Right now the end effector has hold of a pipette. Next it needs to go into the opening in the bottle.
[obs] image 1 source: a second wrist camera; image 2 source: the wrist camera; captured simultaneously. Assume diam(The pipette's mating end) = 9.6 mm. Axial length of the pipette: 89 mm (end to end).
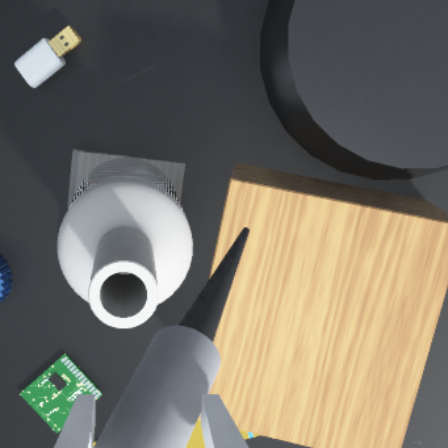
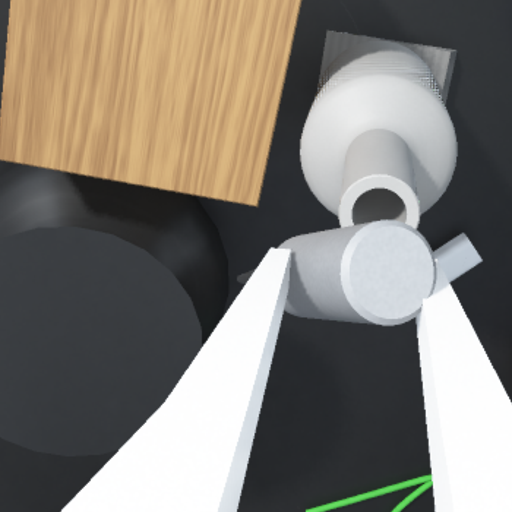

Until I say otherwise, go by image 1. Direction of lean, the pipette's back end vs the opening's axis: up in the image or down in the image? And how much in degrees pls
Down, 23°

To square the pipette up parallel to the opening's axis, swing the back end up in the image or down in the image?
Up

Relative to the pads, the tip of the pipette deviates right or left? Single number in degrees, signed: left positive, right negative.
-22

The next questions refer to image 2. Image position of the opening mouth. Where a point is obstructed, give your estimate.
[379, 214]

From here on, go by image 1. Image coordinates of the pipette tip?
[246, 230]

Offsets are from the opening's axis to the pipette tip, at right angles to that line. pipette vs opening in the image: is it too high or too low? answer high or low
high

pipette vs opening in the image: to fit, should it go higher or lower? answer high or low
low

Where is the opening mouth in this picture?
[123, 295]

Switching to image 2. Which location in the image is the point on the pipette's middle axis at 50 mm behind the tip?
[306, 276]

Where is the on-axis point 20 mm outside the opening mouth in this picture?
[379, 243]

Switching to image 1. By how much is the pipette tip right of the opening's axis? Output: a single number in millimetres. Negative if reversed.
+33.2

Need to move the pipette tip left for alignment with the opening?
Yes

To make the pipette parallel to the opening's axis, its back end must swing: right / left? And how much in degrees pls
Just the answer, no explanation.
Right, 22°

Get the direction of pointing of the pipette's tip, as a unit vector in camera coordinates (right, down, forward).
[0.38, -0.56, 0.74]

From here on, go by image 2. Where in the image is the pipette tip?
[240, 278]

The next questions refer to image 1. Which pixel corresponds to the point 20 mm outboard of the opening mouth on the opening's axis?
[122, 317]

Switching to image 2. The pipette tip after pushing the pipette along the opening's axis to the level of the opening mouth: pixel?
[241, 276]

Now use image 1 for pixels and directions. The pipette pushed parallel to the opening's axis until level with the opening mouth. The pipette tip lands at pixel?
[245, 229]

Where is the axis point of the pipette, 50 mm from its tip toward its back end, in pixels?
[186, 353]

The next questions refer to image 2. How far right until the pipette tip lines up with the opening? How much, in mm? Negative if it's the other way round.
+30.1
